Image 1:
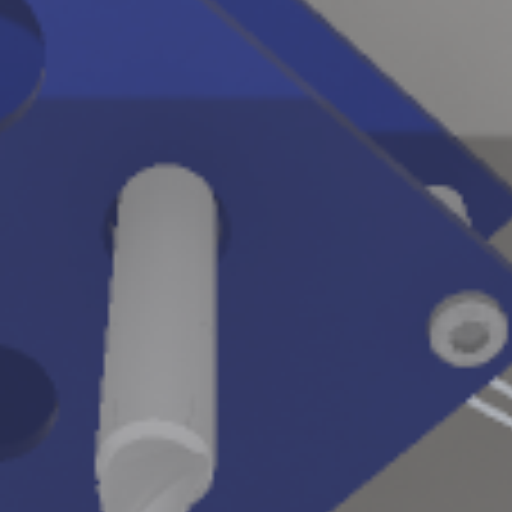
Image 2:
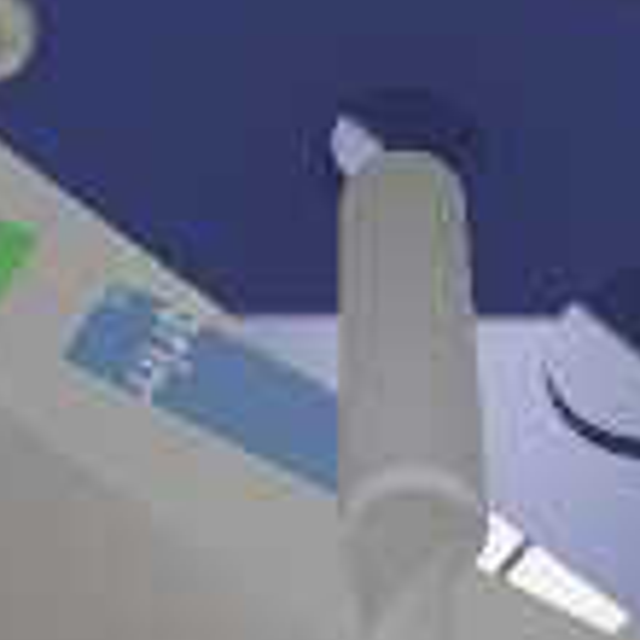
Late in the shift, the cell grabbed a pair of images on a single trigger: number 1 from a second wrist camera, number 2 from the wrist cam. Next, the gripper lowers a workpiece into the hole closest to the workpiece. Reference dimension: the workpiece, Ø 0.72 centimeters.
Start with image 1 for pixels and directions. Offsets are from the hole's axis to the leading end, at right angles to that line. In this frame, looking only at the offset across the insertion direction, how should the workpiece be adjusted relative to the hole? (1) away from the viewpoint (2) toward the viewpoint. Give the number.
1
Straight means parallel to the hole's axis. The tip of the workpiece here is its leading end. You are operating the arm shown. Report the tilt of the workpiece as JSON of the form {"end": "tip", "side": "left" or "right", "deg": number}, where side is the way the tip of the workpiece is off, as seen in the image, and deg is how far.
{"end": "tip", "side": "right", "deg": 2}
